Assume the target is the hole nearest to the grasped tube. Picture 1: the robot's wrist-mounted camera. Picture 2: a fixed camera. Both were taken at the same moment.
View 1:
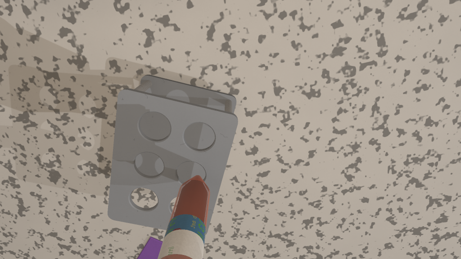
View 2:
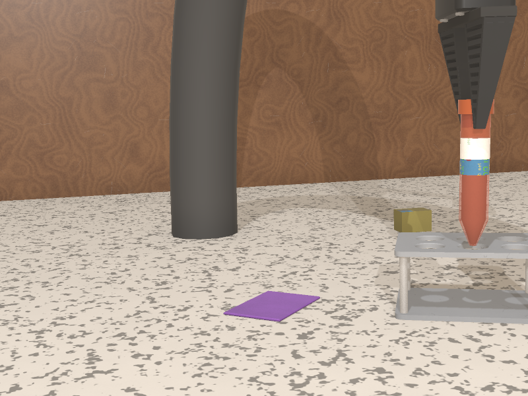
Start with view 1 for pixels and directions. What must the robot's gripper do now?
Move the grasped tube 5 mm left. Then slide it straight in.
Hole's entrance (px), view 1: (190, 174)
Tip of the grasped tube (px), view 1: (197, 178)
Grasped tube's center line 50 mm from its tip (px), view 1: (184, 239)
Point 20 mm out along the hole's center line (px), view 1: (185, 194)
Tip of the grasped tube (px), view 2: (472, 245)
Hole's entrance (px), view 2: (472, 246)
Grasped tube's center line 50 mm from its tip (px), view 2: (474, 164)
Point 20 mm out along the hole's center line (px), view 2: (472, 214)
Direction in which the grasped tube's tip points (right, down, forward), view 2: [0.01, 0.99, 0.13]
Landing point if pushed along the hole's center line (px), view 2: (472, 247)
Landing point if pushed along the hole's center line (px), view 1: (197, 176)
